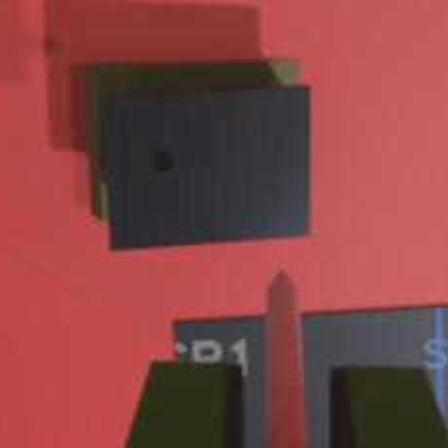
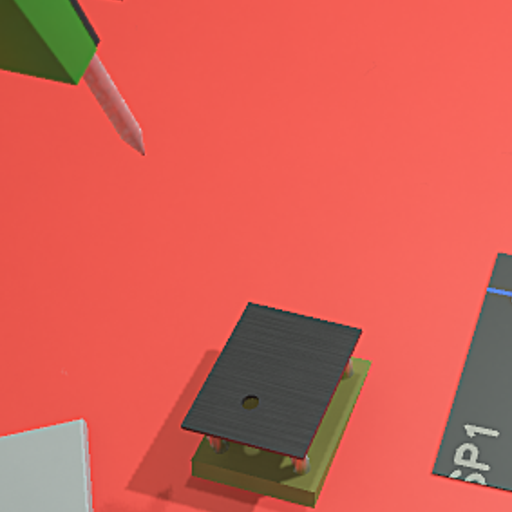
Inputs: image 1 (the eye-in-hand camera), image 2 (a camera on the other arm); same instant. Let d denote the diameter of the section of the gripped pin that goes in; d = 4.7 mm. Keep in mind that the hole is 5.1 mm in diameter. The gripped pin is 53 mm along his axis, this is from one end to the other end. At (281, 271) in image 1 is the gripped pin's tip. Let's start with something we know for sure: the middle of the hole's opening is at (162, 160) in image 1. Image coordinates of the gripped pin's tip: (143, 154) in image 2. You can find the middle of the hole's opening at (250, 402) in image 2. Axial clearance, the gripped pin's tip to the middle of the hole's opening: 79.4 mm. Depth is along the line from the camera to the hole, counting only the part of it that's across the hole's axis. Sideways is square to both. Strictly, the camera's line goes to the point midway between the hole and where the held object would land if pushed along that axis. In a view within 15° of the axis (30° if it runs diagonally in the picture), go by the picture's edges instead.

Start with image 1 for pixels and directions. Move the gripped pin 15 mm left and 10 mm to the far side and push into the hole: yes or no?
No. Swing the gripped pin's tail end 10° right and 3° to the far side, pivoting on its tip. Then make that move, and guide it straight in.
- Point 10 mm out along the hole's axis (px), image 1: (166, 177)
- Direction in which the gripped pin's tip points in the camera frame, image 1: [0.08, -0.20, 0.98]
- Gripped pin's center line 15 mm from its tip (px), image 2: (115, 108)
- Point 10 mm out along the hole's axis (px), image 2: (242, 382)
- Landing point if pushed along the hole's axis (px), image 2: (225, 361)
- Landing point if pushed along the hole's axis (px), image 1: (211, 103)
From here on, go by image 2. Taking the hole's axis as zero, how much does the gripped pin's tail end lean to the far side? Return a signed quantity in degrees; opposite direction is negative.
-8
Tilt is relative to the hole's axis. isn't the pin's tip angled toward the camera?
no
